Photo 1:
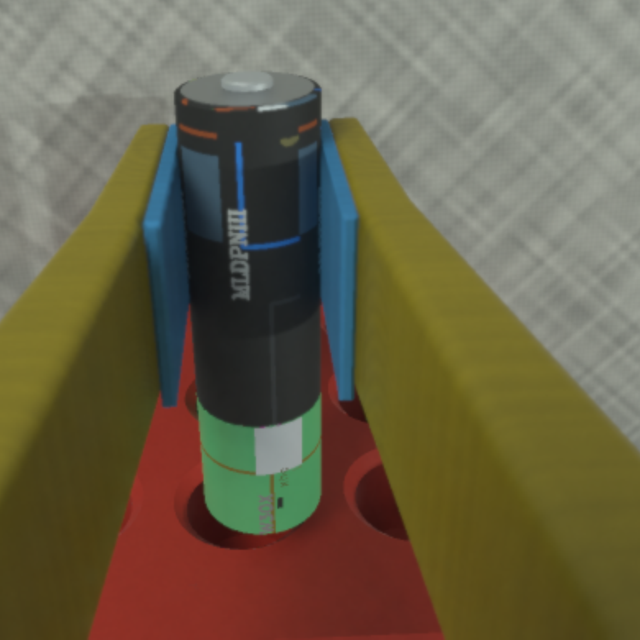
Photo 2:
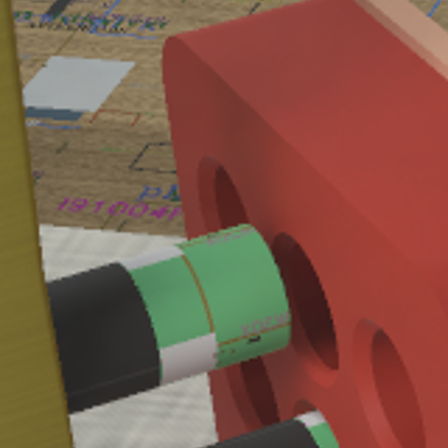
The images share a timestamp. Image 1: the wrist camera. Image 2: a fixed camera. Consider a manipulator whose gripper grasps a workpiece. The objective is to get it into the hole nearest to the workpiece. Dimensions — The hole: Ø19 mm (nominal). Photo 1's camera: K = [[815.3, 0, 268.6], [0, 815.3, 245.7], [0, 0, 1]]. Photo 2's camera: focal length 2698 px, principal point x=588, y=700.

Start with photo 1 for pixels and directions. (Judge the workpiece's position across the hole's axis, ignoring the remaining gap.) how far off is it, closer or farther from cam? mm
closer, 4 mm
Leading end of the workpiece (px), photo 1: x=262, y=492
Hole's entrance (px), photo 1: x=243, y=496
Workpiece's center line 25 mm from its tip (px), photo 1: x=257, y=359
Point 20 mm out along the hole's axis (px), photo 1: x=238, y=396
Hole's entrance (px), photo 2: x=304, y=310
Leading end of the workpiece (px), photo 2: x=265, y=285
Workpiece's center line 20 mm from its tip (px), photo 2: x=135, y=325
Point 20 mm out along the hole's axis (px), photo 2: x=174, y=350
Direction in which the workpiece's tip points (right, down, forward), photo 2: [0.87, -0.33, 0.35]
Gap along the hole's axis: 4 mm
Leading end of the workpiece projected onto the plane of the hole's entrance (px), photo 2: x=292, y=277
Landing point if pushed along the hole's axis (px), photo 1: x=263, y=512
